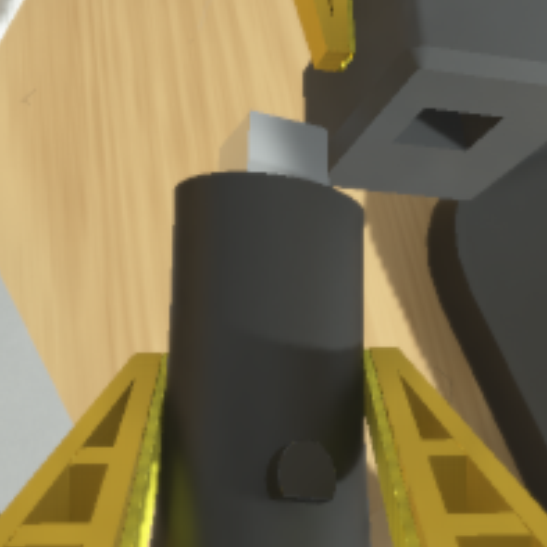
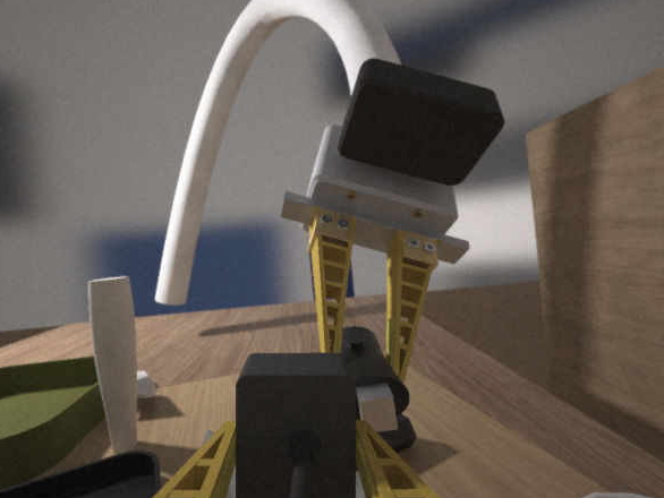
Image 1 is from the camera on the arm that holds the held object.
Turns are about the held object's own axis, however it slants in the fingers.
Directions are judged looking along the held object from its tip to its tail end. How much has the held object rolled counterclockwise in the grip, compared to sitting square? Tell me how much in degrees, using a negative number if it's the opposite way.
24

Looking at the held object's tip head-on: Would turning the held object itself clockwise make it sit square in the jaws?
Yes

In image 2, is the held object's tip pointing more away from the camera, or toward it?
Toward
